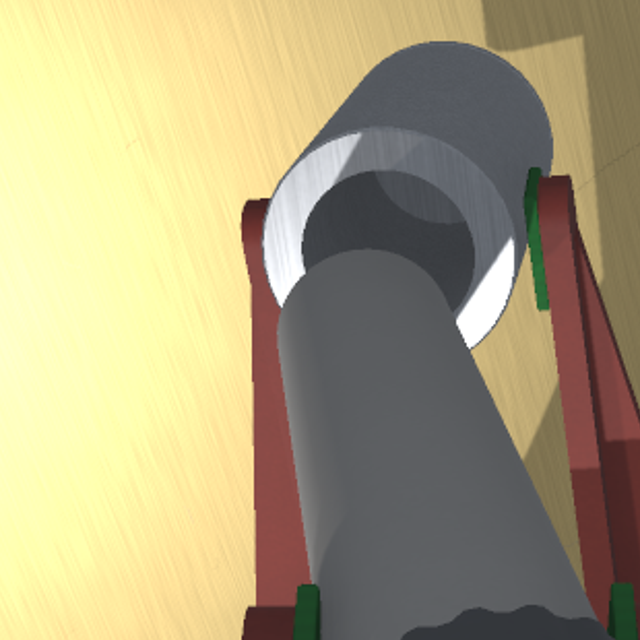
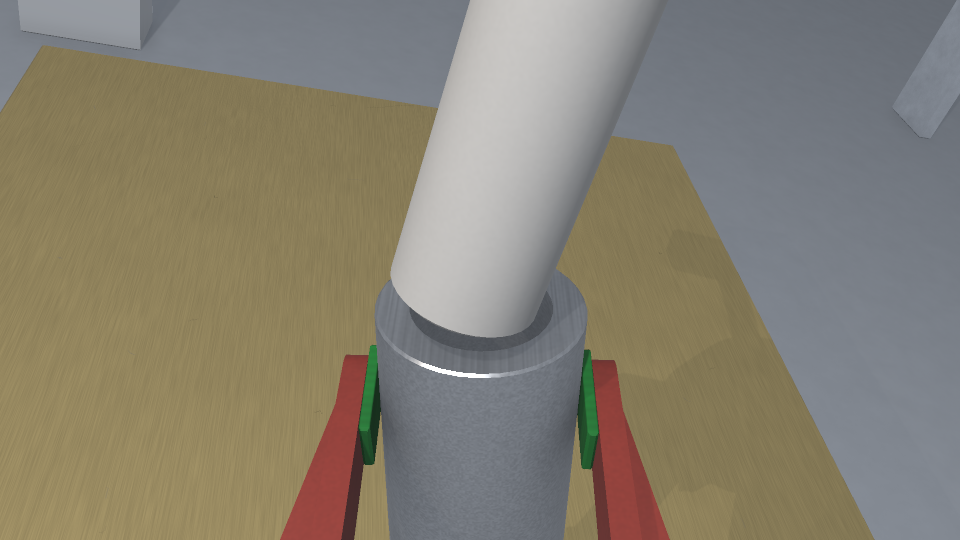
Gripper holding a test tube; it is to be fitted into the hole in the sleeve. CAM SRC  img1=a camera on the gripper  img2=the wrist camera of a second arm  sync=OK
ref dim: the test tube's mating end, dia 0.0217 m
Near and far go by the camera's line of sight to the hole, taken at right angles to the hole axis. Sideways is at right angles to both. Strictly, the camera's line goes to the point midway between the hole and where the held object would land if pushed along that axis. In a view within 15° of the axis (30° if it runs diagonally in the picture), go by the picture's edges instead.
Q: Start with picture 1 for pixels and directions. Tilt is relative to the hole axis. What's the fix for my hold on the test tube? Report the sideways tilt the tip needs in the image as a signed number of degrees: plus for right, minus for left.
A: 12°

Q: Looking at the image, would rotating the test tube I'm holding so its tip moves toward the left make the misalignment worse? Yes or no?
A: Yes

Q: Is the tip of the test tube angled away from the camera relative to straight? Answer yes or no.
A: yes

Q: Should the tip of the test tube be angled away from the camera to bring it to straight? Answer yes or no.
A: no

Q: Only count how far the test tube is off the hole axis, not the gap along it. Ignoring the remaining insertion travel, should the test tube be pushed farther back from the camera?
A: No.

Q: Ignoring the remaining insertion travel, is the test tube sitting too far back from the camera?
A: Yes.
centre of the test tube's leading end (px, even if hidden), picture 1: (364, 331)
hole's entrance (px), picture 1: (387, 255)
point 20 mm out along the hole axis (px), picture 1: (358, 309)
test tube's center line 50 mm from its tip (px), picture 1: (410, 483)
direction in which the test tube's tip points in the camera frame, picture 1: [-0.14, -0.32, 0.94]
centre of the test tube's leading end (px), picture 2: (462, 293)
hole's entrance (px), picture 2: (481, 305)
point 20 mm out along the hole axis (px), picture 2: (483, 192)
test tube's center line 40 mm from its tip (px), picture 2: (557, 27)
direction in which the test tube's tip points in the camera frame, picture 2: [-0.29, 0.80, 0.52]
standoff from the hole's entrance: 7.5 mm
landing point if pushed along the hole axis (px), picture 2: (462, 334)
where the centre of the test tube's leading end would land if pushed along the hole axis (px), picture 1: (375, 310)

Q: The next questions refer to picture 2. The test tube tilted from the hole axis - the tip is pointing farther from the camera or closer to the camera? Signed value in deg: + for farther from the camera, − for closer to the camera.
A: -1
